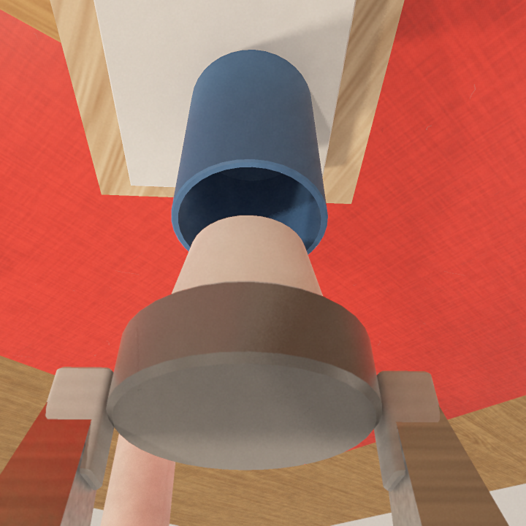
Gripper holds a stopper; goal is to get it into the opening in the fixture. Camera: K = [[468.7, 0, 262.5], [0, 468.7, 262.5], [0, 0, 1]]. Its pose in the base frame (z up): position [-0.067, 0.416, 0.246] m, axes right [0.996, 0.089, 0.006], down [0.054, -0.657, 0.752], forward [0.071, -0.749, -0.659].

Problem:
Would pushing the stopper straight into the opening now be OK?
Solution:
Yes. It's lined up and straight, so guide it straight in.
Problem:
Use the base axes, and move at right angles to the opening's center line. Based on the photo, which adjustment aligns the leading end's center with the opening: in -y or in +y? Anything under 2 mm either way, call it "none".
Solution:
none
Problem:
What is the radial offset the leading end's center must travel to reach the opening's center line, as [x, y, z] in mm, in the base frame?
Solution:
[0.2, 0.0, 0.0]
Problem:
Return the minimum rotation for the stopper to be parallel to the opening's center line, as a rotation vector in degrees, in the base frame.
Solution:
[0, 0, 0]
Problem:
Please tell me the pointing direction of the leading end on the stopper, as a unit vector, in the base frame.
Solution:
[0.00, 0.00, -1.00]
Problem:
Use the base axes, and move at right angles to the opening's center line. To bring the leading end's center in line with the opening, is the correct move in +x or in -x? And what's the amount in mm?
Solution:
0 mm
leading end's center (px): (248, 257)
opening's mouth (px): (249, 224)
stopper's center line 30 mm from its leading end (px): (245, 403)
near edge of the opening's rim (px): (250, 167)
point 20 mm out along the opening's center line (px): (248, 302)
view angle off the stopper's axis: 48.2°
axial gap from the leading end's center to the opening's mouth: 9 mm
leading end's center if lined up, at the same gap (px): (249, 257)
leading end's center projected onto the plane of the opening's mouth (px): (248, 224)
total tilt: 0.1°
